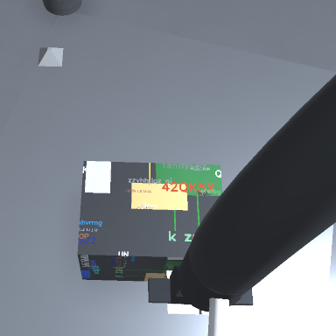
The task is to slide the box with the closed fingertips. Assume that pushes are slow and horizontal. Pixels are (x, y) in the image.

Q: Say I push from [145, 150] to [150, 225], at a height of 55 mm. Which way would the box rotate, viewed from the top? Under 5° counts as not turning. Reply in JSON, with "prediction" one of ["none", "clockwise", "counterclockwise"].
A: {"prediction": "none"}
